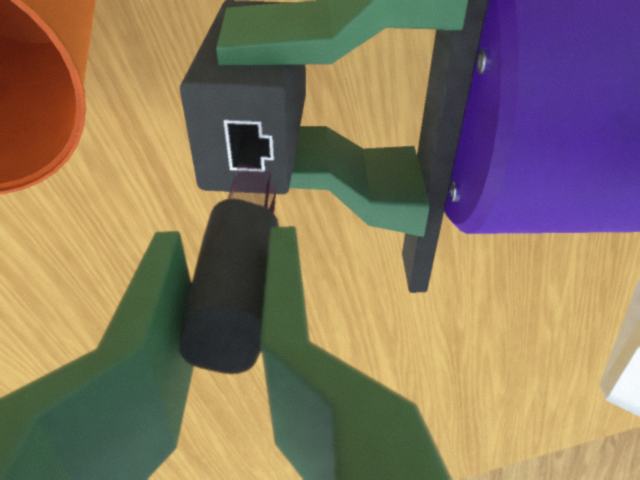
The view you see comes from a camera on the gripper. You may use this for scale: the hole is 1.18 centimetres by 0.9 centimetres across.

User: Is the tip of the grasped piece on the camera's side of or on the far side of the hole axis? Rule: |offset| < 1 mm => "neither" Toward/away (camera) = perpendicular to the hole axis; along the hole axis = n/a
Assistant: Far side

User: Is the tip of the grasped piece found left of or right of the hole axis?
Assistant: Right

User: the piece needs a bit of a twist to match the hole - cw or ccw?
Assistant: ccw

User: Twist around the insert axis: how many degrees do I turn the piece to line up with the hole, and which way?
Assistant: 20°, counterclockwise

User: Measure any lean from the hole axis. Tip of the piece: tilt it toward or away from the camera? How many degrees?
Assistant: Toward, 8°

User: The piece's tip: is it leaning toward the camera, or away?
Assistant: away

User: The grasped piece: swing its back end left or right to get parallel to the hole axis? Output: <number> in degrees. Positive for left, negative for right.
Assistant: 3

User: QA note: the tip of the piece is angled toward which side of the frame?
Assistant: Left
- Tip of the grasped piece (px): (247, 189)
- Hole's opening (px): (245, 146)
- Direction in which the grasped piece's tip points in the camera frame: [-0.02, -0.59, 0.81]
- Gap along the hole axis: 12 mm
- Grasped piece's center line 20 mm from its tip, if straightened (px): (229, 258)
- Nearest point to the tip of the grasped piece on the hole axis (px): (234, 180)
